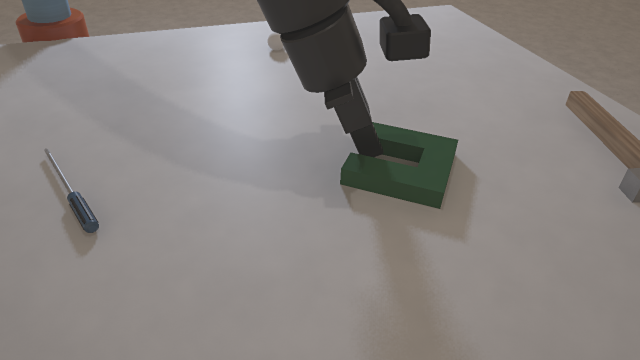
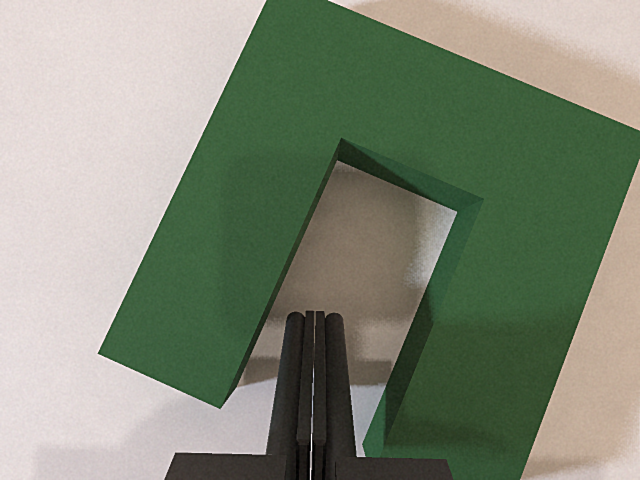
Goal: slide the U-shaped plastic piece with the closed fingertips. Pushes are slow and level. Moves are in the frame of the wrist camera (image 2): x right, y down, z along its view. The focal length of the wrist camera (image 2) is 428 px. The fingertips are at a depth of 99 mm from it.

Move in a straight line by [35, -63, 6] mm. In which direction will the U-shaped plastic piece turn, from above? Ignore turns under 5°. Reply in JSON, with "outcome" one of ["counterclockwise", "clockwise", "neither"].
{"outcome": "neither"}

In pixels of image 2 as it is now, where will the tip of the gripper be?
[458, 89]

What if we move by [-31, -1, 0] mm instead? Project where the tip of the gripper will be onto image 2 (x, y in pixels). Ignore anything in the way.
[180, 349]
